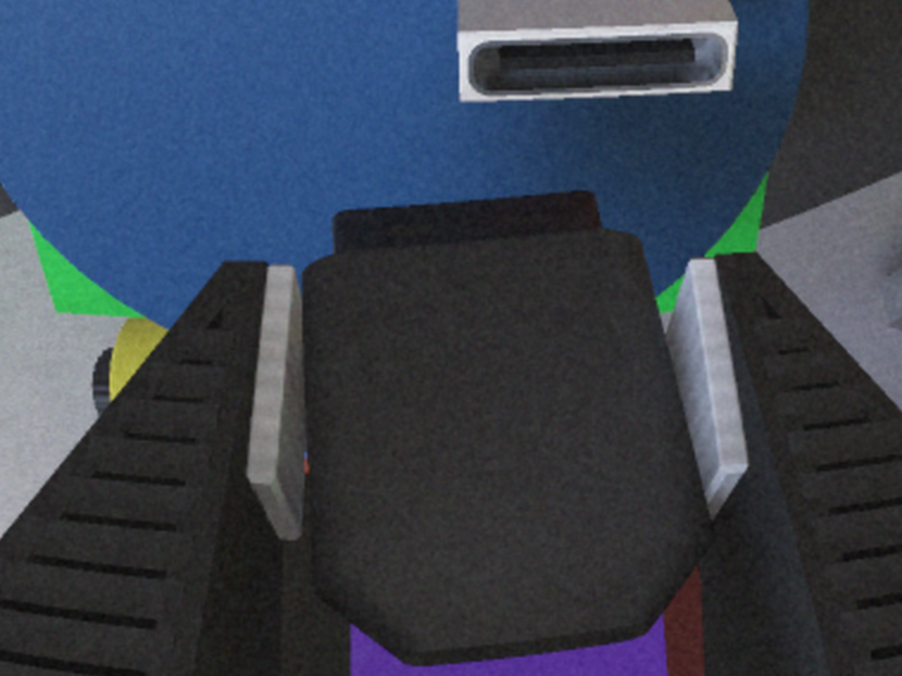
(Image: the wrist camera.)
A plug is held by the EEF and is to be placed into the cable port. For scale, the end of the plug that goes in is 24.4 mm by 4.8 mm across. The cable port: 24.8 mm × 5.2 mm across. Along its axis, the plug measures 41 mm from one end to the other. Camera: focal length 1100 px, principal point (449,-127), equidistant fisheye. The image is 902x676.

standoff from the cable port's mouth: 12.2 mm
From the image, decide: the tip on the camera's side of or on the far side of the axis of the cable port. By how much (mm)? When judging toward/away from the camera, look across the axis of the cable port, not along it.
6.8 mm to the far side
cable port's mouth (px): (599,64)
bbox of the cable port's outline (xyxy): [473, 37, 721, 90]
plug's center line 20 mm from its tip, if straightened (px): (468,370)
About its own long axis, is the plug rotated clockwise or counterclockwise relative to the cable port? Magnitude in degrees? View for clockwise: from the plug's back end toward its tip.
1° clockwise
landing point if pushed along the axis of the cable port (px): (463,139)
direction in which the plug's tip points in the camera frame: [-0.11, -0.61, 0.79]
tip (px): (464,214)
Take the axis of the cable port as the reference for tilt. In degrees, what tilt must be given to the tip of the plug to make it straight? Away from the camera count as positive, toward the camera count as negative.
+17°
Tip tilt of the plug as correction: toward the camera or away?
As correction, the tip should be tilted 17° away from the camera.
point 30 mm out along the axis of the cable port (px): (646,266)
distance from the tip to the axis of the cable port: 16.0 mm
